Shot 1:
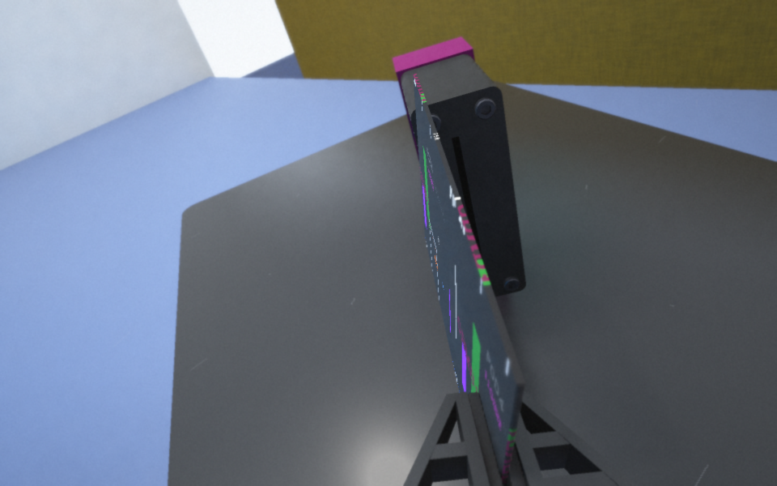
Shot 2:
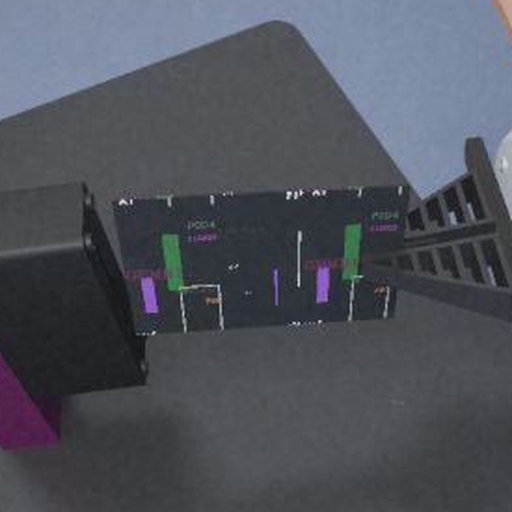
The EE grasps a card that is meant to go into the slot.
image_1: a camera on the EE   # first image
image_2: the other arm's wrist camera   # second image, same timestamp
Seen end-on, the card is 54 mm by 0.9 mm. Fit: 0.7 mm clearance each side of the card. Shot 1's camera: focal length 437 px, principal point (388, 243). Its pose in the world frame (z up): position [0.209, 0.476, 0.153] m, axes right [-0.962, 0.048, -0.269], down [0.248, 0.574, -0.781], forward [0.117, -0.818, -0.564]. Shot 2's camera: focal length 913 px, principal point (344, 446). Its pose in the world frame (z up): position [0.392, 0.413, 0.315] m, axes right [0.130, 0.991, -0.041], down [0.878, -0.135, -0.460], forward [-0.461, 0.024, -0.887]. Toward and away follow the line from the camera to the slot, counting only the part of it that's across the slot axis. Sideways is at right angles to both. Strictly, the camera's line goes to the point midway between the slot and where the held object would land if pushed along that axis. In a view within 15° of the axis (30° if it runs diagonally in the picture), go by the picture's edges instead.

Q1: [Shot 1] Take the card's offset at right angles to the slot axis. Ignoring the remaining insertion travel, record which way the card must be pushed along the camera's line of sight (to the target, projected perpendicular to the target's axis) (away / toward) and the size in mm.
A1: Away, 26.6 mm
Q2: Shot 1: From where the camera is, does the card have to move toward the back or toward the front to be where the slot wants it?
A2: back
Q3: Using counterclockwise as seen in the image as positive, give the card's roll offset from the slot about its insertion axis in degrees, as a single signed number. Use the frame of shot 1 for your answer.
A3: -9
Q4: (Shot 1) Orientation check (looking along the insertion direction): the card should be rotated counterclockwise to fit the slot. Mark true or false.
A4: True
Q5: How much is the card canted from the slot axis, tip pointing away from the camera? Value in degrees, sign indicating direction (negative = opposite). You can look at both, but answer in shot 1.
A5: -7
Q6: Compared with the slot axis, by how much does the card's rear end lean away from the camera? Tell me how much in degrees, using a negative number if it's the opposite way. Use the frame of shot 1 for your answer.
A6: 7
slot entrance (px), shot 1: (470, 212)
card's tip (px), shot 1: (421, 166)
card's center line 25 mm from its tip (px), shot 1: (435, 219)
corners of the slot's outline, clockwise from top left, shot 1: (451, 138), (458, 136), (485, 272), (479, 274)
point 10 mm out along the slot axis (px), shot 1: (476, 229)
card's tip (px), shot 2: (124, 272)
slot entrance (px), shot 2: (117, 295)
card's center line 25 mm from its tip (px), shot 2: (207, 267)
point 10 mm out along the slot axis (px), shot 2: (146, 291)
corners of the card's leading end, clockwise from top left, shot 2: (111, 202), (135, 330), (135, 332), (111, 204)
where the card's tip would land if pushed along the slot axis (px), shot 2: (95, 276)
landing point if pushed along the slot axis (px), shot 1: (418, 153)
